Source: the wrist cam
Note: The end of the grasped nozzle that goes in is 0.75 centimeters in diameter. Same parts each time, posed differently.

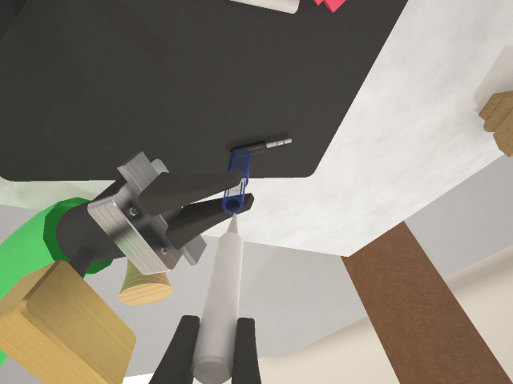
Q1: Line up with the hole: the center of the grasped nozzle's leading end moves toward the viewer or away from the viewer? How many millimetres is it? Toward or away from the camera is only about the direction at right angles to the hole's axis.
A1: 3.6 mm toward
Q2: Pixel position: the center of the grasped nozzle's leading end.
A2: x=235, y=214
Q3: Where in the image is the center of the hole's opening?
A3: x=232, y=205
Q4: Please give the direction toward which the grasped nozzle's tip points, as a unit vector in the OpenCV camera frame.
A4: [0.00, -0.40, 0.92]

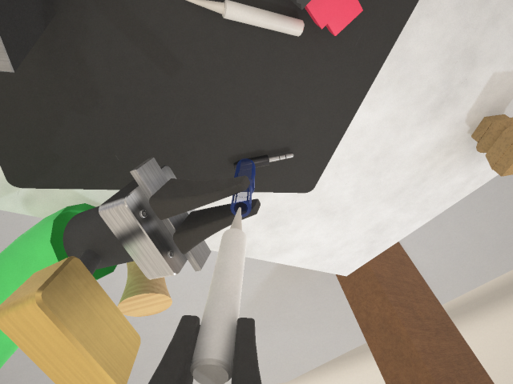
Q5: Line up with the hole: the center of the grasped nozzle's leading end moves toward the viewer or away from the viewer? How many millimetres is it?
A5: 4.3 mm away
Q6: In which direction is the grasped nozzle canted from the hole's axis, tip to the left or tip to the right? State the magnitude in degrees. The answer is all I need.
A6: 1° right
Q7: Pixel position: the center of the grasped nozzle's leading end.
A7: x=239, y=208
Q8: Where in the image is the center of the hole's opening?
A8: x=240, y=208
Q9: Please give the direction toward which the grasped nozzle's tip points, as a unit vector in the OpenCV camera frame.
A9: [0.03, -0.44, 0.90]

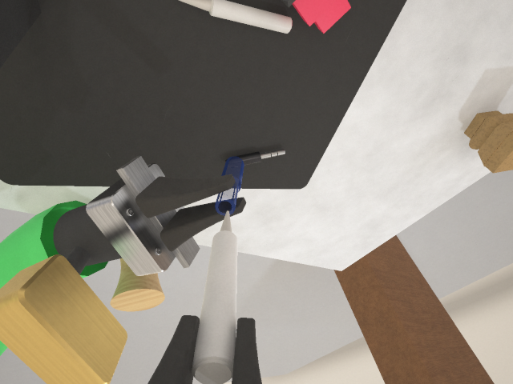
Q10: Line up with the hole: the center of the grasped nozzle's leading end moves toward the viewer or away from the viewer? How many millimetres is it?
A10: 3.2 mm away
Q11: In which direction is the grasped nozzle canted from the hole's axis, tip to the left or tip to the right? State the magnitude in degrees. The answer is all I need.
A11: 3° left
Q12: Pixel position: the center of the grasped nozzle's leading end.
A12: x=227, y=211
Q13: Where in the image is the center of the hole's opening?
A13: x=225, y=207
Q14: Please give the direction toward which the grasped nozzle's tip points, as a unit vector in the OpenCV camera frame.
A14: [-0.05, -0.41, 0.91]
